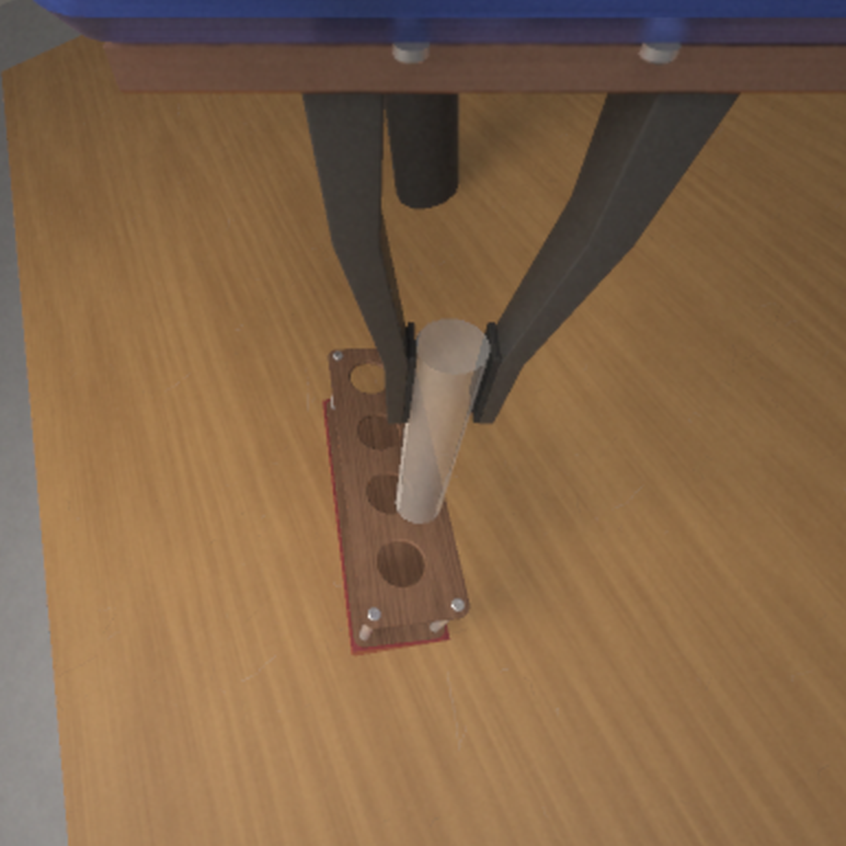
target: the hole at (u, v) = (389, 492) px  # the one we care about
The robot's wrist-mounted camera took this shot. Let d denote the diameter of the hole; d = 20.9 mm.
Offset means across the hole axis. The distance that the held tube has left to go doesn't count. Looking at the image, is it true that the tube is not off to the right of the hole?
No
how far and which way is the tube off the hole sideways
14 mm right
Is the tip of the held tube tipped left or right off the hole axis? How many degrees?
5 deg right
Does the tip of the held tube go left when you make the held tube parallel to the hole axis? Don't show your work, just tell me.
Yes
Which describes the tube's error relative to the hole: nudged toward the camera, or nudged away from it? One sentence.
It's nudged toward the camera.
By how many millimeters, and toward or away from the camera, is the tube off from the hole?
6 mm toward the camera.
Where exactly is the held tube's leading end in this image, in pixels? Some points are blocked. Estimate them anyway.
(418, 504)
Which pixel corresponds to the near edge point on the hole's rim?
(382, 510)
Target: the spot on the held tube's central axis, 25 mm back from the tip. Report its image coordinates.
(424, 476)
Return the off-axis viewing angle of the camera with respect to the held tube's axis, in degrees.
27
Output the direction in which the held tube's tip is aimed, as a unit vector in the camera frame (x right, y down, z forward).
[0.00, 0.45, 0.89]
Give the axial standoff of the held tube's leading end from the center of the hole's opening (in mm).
9
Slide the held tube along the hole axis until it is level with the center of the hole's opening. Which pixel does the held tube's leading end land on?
(414, 512)
